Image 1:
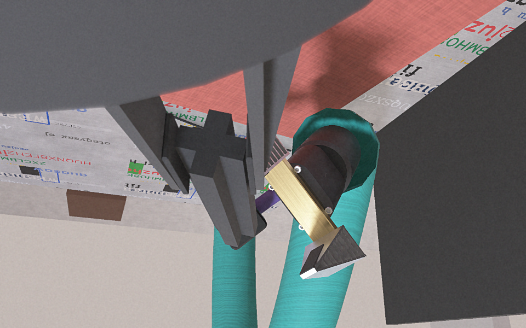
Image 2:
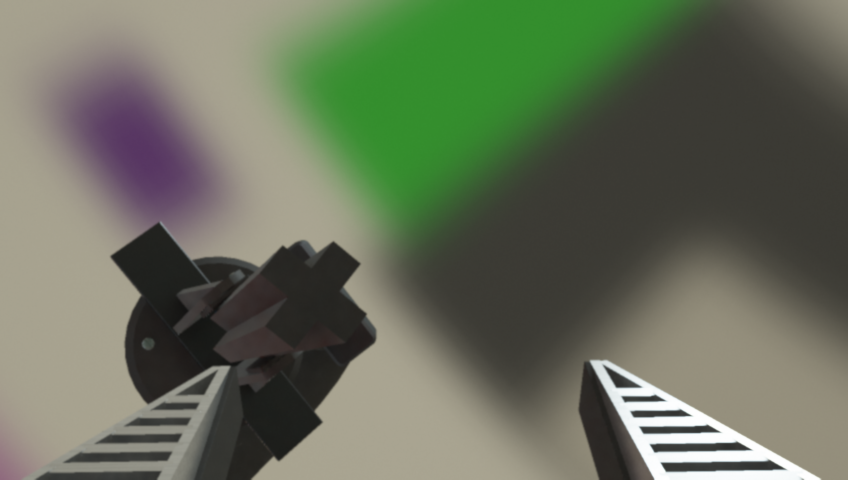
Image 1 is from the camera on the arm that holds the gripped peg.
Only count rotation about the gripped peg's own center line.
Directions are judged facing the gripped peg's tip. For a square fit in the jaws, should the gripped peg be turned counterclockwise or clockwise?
clockwise

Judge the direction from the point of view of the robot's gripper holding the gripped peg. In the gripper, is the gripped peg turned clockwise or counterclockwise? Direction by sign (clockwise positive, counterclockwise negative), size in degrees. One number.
13

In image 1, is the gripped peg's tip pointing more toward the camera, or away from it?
away

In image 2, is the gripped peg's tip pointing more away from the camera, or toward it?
toward

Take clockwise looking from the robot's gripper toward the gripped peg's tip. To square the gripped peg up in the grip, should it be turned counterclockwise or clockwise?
counterclockwise
